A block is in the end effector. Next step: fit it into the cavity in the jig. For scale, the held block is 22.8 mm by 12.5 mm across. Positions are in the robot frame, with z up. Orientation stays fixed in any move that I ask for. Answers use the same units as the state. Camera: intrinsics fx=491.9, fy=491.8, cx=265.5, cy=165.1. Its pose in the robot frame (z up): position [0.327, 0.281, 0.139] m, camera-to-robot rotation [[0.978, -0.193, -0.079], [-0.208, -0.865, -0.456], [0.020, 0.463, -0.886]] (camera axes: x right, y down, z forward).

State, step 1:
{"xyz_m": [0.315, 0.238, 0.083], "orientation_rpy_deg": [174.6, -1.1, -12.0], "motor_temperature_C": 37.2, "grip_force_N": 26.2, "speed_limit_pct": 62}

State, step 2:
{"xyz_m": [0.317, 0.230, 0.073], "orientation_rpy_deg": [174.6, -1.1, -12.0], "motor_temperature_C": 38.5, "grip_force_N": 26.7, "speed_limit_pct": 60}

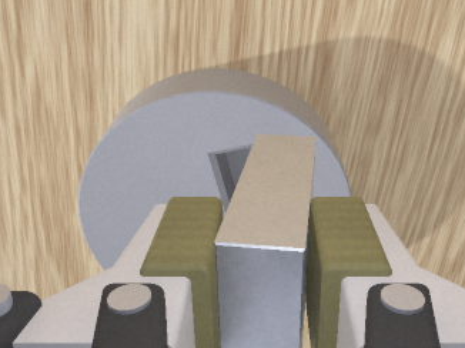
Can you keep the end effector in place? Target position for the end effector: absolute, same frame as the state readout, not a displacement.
[0.317, 0.230, 0.073]

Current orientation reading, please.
[174.6, -1.1, -12.0]

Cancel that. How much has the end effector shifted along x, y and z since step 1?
[0.002, -0.008, -0.010]
